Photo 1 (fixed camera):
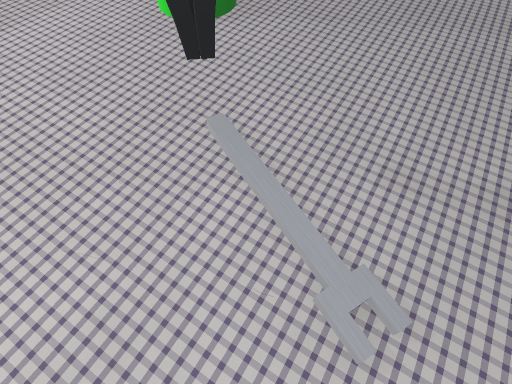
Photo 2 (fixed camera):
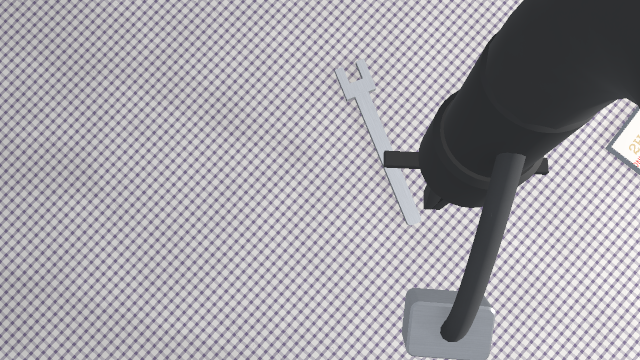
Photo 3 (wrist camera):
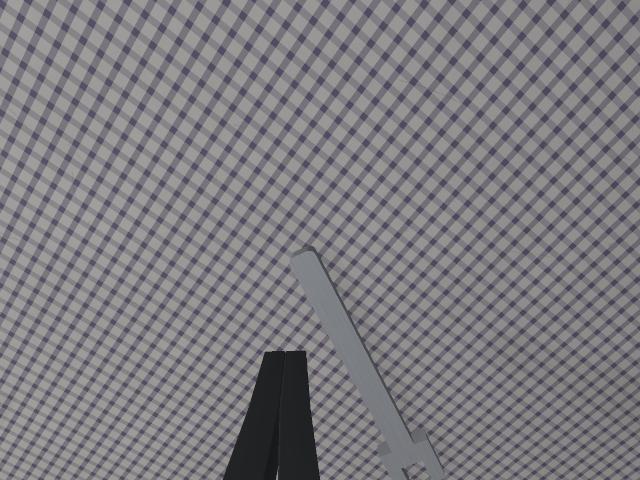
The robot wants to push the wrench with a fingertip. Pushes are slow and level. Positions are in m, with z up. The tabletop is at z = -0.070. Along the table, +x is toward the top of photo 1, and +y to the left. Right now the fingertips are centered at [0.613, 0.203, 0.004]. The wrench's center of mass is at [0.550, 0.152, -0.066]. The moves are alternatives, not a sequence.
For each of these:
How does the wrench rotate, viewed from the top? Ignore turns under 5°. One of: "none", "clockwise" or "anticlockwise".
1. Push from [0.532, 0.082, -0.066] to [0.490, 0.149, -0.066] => clockwise
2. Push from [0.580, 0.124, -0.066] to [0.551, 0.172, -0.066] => anticlockwise
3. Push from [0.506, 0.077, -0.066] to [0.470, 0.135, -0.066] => clockwise
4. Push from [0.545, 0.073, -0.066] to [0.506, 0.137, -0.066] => clockwise
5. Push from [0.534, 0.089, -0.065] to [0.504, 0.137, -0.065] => clockwise
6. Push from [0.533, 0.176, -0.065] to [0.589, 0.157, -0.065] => clockwise
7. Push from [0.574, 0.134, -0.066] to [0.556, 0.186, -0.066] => anticlockwise
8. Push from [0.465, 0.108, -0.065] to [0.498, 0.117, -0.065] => none
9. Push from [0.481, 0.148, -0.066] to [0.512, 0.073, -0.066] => anticlockwise
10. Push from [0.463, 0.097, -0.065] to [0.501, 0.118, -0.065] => none
